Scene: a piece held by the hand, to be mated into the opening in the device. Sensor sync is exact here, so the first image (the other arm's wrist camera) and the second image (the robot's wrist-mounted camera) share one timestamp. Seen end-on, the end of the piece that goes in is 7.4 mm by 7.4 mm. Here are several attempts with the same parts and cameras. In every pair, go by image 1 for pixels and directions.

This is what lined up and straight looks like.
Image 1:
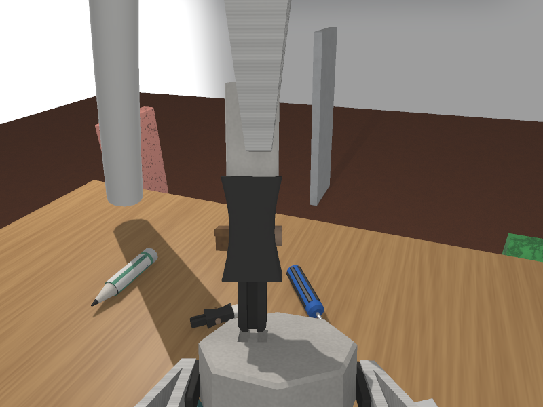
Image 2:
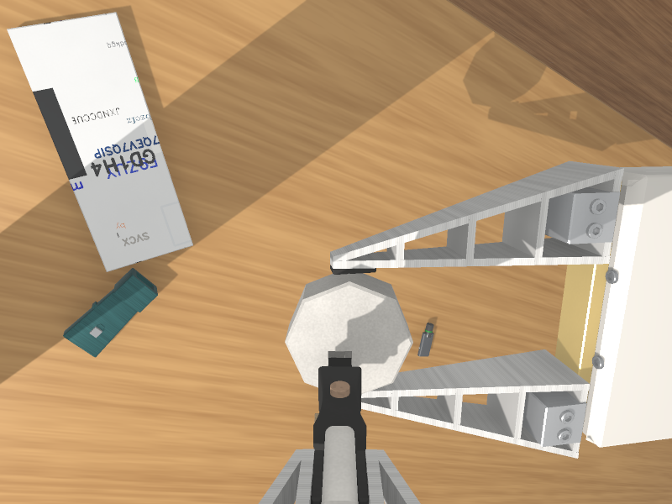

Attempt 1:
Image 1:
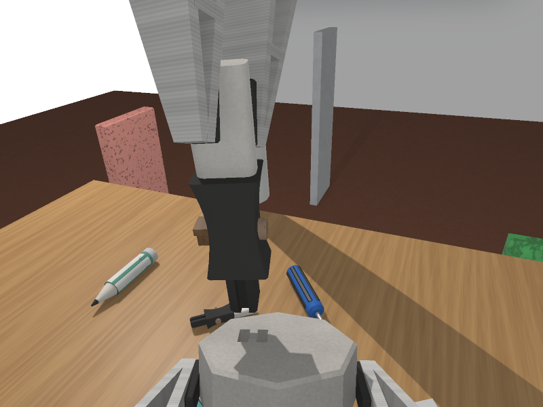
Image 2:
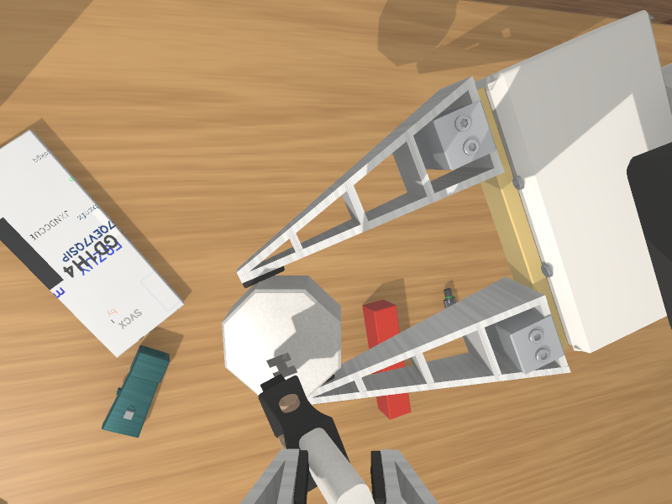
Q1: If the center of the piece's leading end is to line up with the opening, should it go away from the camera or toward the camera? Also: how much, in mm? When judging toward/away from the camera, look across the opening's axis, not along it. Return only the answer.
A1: toward, 3.2 mm

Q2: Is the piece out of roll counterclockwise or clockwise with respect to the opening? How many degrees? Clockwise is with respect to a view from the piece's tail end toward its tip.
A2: clockwise, 4 degrees

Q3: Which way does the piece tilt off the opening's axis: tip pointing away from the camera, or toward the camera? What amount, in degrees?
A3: away, 24 degrees

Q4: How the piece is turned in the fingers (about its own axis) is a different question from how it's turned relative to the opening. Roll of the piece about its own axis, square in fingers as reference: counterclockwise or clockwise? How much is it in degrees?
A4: counterclockwise, 20 degrees

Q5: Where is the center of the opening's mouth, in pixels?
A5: [253, 335]

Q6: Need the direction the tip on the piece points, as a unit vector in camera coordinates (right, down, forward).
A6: [0.07, 0.87, 0.49]

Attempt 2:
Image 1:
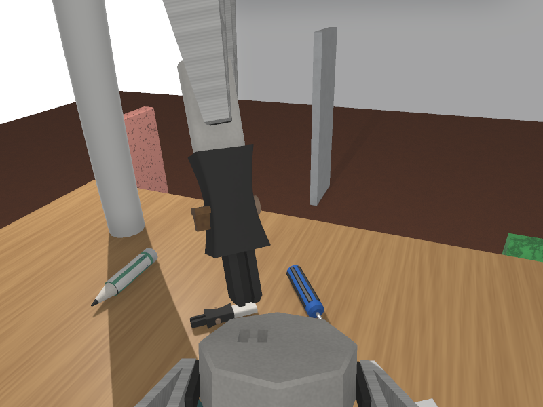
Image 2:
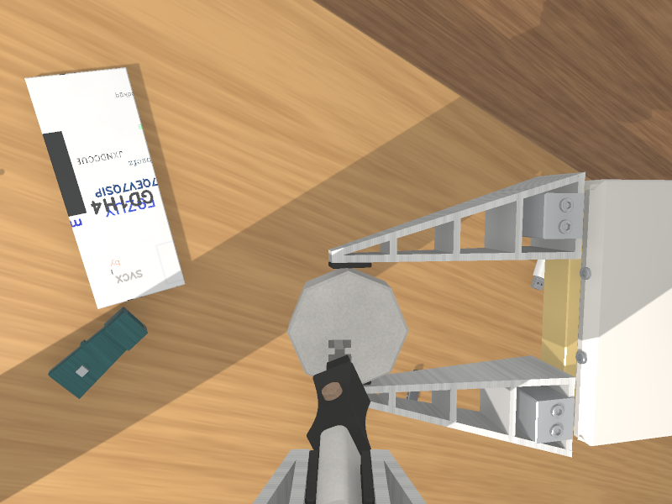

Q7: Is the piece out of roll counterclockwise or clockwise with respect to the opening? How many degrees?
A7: counterclockwise, 23 degrees

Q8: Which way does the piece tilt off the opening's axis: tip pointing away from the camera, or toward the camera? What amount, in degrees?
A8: toward, 3 degrees

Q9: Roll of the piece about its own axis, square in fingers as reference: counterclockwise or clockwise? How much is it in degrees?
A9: counterclockwise, 23 degrees

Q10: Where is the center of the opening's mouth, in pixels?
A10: [253, 335]

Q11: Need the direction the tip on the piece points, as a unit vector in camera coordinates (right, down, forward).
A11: [0.17, 0.98, 0.04]

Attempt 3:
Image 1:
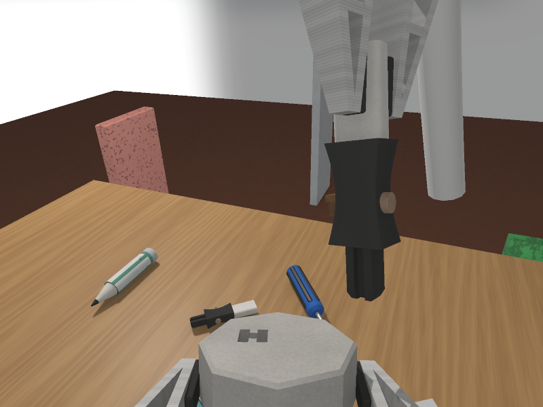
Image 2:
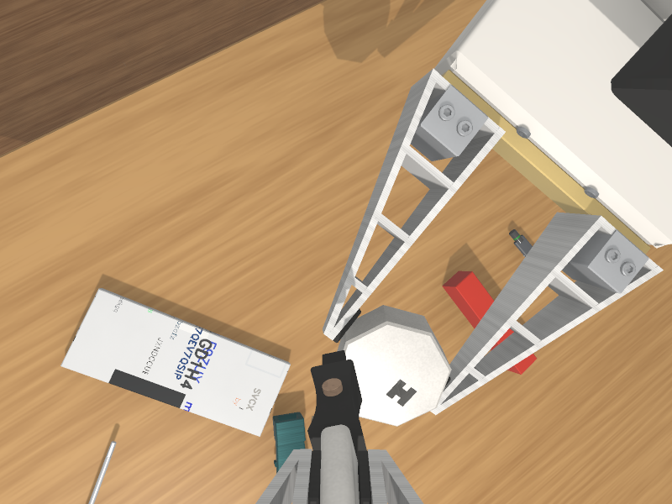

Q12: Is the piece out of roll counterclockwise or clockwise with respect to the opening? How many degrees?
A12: clockwise, 39 degrees

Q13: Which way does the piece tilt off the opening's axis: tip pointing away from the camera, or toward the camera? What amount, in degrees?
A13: toward, 1 degree

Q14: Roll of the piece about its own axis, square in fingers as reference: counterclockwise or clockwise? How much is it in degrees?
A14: counterclockwise, 12 degrees

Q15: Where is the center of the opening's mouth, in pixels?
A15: [253, 335]

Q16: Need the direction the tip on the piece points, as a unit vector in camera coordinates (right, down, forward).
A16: [0.05, 1.00, 0.08]
